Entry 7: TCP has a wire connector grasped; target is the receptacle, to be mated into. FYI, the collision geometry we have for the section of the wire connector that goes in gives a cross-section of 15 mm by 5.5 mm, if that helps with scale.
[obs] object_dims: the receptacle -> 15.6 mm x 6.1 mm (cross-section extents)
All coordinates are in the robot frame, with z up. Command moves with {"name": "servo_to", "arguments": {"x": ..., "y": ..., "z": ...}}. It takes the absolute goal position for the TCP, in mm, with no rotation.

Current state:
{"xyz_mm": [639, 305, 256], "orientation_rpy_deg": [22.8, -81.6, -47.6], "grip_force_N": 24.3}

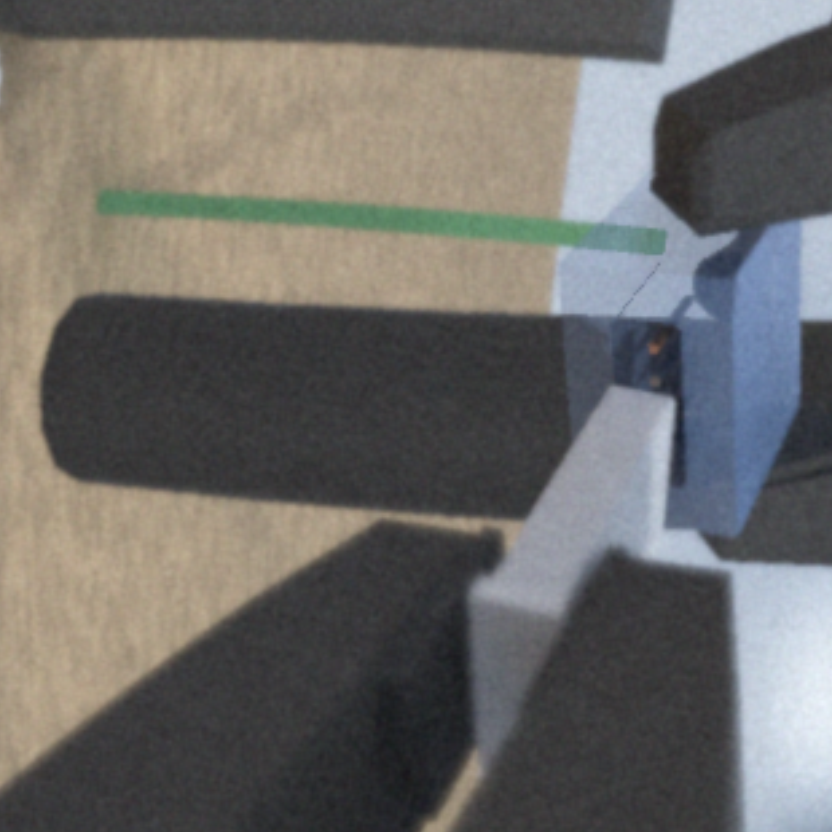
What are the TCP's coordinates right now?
[639, 305, 256]
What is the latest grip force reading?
24.3 N
